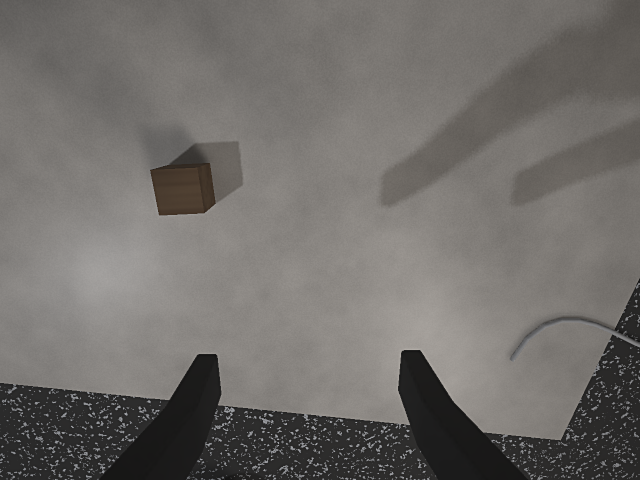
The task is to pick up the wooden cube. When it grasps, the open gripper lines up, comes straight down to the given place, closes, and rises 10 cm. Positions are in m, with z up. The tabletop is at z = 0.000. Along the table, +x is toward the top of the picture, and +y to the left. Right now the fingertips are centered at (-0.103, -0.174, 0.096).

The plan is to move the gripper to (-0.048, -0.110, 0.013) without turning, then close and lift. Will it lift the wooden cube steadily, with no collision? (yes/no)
yes

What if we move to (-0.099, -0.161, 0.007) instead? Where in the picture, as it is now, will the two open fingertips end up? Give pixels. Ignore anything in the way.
(234, 265) and (340, 263)

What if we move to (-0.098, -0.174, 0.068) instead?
(235, 317) and (383, 315)

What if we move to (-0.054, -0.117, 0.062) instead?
(78, 212) and (240, 211)

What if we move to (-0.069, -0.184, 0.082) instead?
(250, 266) and (424, 264)
